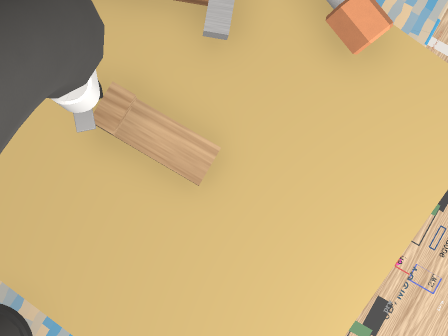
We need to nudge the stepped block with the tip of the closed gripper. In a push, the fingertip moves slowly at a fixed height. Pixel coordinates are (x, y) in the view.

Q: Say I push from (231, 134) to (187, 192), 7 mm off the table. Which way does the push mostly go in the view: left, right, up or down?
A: down

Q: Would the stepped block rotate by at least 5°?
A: Yes
